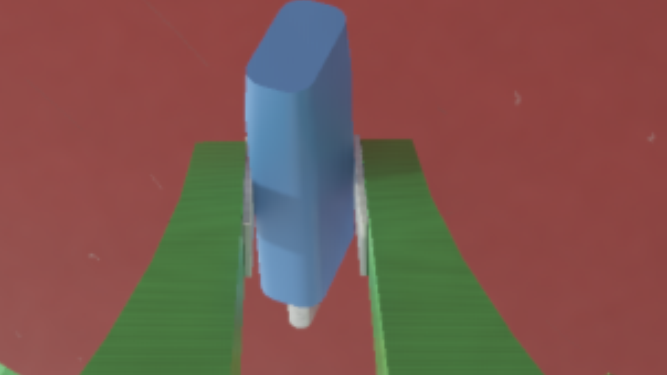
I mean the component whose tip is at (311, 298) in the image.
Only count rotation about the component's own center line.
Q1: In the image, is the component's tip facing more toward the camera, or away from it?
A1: Away

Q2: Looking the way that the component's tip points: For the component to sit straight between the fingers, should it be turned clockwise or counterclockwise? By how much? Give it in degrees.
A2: 22.8 degrees counterclockwise

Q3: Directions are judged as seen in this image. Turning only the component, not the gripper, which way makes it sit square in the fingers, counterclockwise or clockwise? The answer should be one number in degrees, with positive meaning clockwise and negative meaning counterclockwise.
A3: -22.8

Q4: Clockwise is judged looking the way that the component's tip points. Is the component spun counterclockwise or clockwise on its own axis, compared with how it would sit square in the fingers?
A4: Clockwise

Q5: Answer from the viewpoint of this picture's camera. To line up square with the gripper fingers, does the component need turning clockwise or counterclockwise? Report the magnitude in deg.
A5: 22.8 degrees counterclockwise
